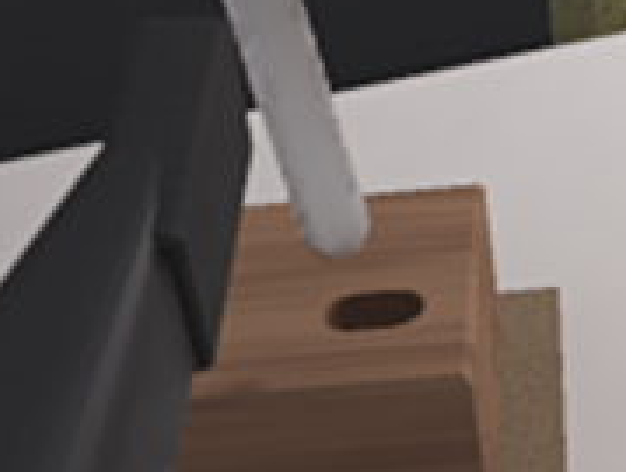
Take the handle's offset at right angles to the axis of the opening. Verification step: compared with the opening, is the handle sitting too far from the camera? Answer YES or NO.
NO
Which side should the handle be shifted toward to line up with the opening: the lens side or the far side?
the far side
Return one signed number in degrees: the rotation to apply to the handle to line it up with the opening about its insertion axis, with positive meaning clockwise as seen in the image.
26
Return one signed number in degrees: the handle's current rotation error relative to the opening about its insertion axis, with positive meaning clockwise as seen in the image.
-26
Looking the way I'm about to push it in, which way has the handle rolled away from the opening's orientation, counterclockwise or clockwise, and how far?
Counterclockwise, 26°.
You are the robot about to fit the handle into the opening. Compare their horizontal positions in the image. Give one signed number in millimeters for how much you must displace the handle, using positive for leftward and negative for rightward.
-4.0 mm
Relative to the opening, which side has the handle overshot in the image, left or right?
Left
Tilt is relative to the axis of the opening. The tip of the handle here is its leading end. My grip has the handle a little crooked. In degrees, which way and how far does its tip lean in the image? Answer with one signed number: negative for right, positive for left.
-8°
